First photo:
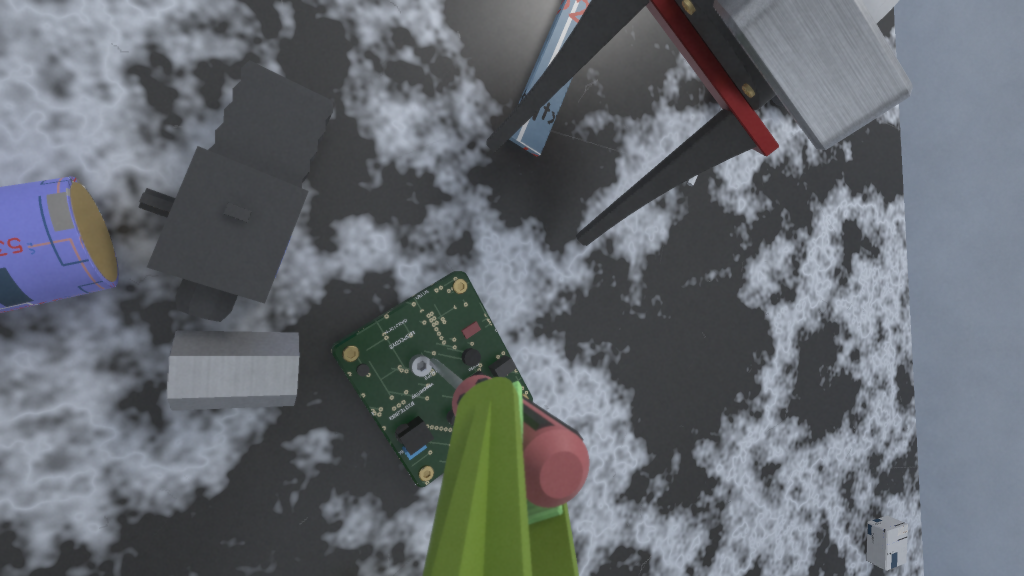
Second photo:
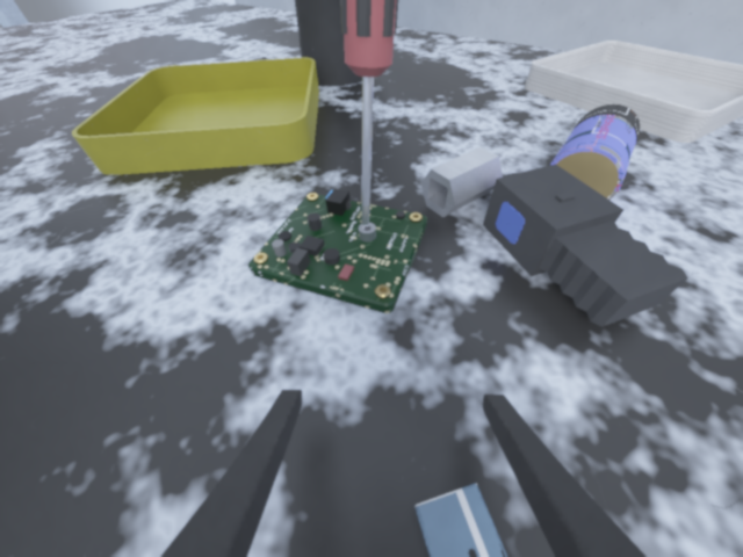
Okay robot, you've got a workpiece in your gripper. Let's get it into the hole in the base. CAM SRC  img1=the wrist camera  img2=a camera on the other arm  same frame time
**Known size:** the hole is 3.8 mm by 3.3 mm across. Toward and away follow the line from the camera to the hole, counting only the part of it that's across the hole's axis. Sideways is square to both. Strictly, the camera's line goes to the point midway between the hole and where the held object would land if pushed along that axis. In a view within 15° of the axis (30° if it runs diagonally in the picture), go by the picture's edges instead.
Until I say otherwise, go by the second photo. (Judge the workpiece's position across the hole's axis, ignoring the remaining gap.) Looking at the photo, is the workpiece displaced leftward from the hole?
Yes

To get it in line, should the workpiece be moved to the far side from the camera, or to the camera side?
To the far side from the camera, 3.6 mm.

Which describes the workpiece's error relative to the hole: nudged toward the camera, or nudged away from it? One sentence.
It's nudged toward the camera.

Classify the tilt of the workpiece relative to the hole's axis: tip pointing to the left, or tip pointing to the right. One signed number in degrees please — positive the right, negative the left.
-4

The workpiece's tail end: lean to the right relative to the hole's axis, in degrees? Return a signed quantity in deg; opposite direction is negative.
4

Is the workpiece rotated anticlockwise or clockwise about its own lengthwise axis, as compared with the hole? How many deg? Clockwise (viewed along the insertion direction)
Unclear from this view: somewhere between 12° clockwise and 16° anticlockwise. A closer look or another angle would help.

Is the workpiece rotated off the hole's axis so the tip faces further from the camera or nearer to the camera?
Nearer

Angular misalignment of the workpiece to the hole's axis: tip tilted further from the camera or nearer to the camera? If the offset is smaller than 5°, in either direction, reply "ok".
ok
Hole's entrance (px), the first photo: x=422, y=366
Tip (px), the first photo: x=433, y=361
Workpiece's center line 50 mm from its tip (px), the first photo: x=468, y=393
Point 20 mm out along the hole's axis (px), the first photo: x=437, y=376
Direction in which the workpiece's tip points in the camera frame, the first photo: [-0.35, -0.05, 0.94]
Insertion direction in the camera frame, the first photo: [-0.43, -0.04, 0.90]
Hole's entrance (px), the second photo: x=367, y=227
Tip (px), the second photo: x=365, y=223
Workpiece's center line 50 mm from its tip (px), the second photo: x=367, y=97
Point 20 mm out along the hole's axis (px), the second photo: x=365, y=190
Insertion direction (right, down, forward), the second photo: [0.03, 0.66, 0.75]
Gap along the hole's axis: 5.5 mm
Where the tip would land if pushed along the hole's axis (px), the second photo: x=365, y=233
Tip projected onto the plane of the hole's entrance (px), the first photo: x=429, y=359
